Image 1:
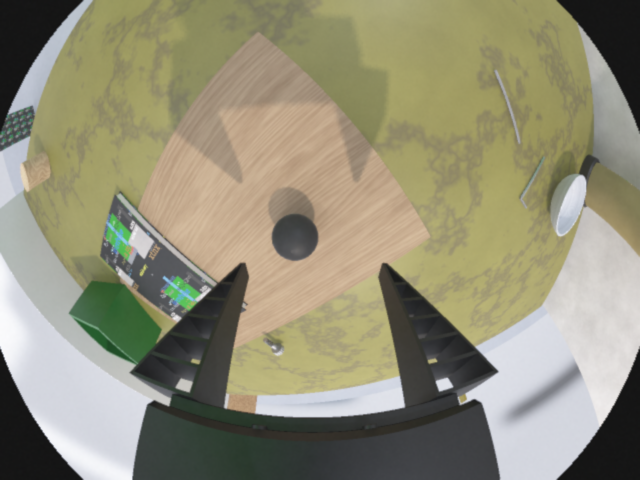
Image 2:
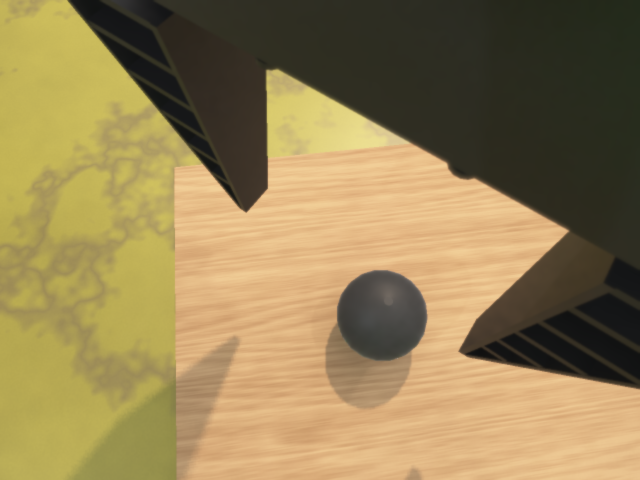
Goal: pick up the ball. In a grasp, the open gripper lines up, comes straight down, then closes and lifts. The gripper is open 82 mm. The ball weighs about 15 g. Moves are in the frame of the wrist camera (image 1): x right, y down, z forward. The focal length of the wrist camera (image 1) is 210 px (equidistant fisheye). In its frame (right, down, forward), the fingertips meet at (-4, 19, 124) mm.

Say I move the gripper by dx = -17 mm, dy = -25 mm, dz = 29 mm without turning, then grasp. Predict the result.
It's held firmly, and lifts cleanly.
